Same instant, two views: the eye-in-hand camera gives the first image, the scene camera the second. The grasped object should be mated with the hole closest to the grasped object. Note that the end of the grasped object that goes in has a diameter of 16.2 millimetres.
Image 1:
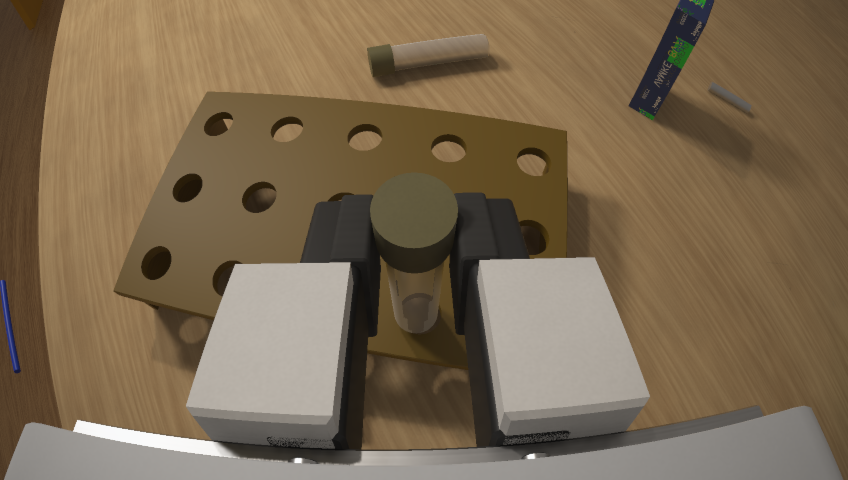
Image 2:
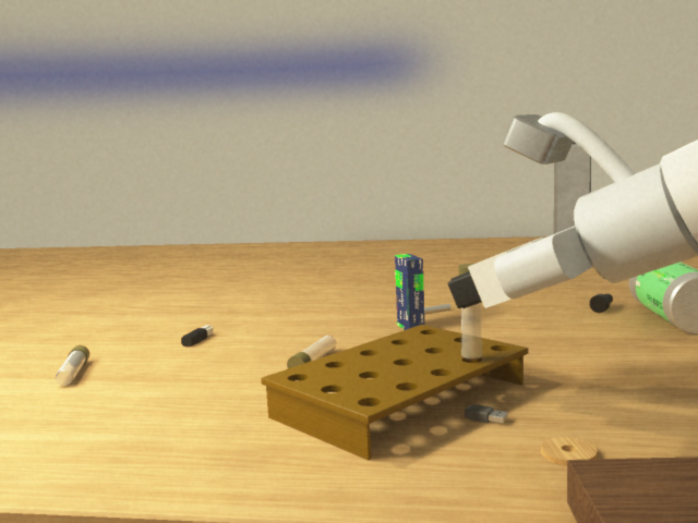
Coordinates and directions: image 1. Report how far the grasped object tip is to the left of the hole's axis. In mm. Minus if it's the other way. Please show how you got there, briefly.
Lower end at (415, 313), hole at (419, 313)
Gap along the axis ≈ 3.3 mm
Pushed straight in, it lands at (416, 315)
Its miss has a component of 3.8 px to the left
Scale that way ≈ 2.62 px/mm
Offset = 3.8 / 2.62 = 1.5 mm
Final answer: 1.5
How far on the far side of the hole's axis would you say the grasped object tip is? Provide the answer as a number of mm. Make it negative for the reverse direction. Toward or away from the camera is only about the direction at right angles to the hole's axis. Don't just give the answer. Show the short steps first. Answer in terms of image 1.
Image 1: lower end at (415, 313), hole at (419, 313)
Image 2: lower end at (472, 356), hole at (471, 359)
Let g be the gap along the axis, d the offset away from image 1's camera, and s the offset to the right in image 1
s ≈ -1.4 mm
In image 1 it looks 0.1 mm out along the axis: 0.3 g + 0.95 d + 0.01 s = 0.1
In image 2 it looks 2.6 mm out along the axis: 0.95 g + 0.14 d + 0.28 s = 2.6
Solving: g = 3.3 mm, d = -0.9 mm
Final answer: -0.9
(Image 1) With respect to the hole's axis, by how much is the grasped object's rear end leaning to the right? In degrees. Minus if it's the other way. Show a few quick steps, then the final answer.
Lower end at (415, 313)
50 mm back along its center line: (414, 257)
If it were straight, that would be at (414, 257)
The difference has a component of 0.0 px to the right
At about 3.68 px/mm, that's 0.0 / 3.68 = 0.0 mm
Its rear end leans asin(0.0 / 50) = 0° that way
Final answer: 0
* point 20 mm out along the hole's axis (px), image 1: (419, 295)
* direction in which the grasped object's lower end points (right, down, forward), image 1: [-0.01, 0.43, 0.90]
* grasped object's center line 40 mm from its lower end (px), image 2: (471, 309)
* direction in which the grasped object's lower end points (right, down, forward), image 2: [0.05, 0.98, 0.18]
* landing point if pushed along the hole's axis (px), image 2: (472, 360)
